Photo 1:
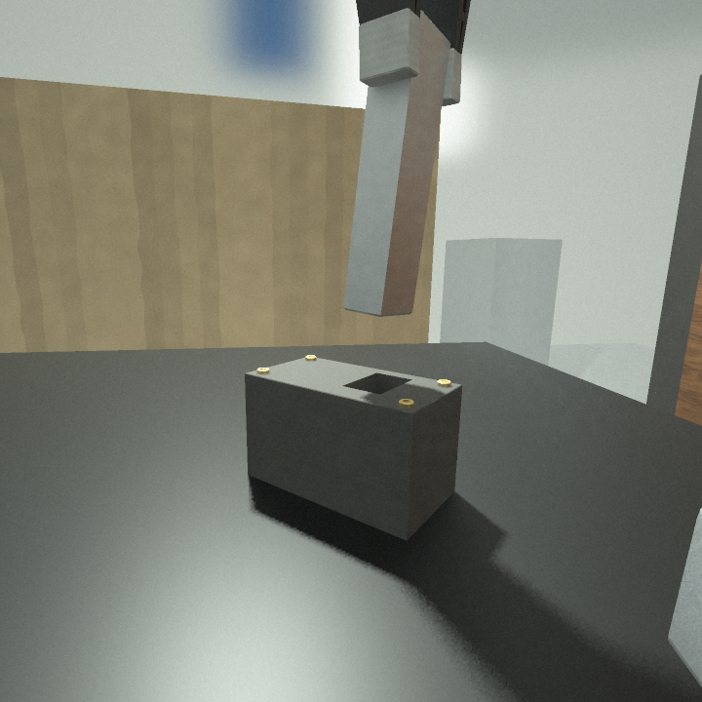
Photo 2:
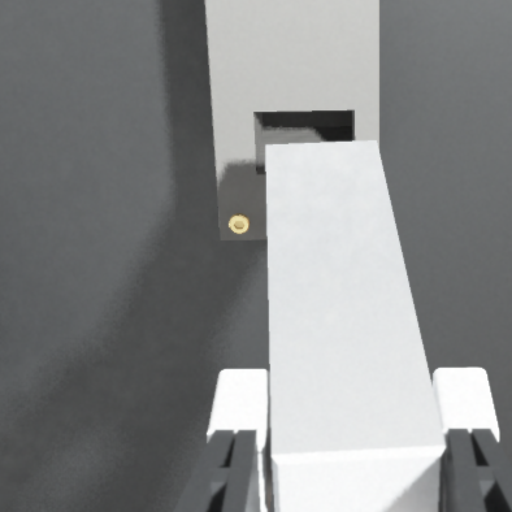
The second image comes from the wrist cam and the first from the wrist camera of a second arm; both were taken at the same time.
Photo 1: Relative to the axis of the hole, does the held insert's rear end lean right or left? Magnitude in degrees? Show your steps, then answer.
Tip at (378, 312)
50 mm back along its center line: (395, 181)
If it were straight, that would be at (383, 180)
The difference has a component of 12.4 px right
At about 2.66 px/mm, that's 12.4 / 2.66 = 4.7 mm
Its rear end leans asin(4.7 / 50) = 5° that way, so its tip points left
Answer: right, 5°

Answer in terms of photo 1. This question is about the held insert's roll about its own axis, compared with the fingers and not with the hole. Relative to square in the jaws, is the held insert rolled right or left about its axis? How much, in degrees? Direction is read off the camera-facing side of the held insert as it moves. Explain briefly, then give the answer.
Across its tip, its midline runs from (363, 309) to (395, 315)
Square in the fingers, that would run from (362, 309) to (395, 315)
So it's rolled about 0°
Answer: 0°

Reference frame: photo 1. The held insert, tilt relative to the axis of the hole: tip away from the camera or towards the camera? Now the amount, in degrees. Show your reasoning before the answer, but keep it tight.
If it were straight, the held insert would be seen about 83° from end-on
It's seen about 83° from end-on
Its rear end leans 83 - 83 = 0°
Answer: 0°

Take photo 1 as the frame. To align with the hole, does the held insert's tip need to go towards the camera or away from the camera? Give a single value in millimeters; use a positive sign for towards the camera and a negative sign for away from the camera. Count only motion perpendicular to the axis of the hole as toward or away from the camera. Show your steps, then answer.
Photo 1: tip at (378, 312), hole at (378, 382)
Photo 2: tip at (321, 173), hole at (305, 142)
Let g be the gap along the axis, d the offset away from photo 1's camera, and s the offset to the right in photo 1
s ≈ -0.8 mm
In photo 1 it looks 28.1 mm out along the axis: 0.96 g + 0.28 d = 28.1
In photo 2 it looks 4.1 mm across the axis (right is positive): 0.82 d + 0.57 s = 4.1
Solving: g = 27.7 mm, d = 5.6 mm
Answer: 5.6
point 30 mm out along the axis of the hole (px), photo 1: (380, 308)
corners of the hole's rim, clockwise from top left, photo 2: (253, 111), (354, 109), (355, 173), (256, 174)
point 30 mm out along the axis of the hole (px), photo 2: (303, 192)
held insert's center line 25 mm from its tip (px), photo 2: (328, 230)
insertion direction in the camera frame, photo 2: [0.00, -0.39, 0.92]
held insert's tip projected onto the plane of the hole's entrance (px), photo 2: (321, 129)
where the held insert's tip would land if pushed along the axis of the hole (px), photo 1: (376, 378)

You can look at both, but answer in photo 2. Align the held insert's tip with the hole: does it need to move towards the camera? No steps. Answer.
no

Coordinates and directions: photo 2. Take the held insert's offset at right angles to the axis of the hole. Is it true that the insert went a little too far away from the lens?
No
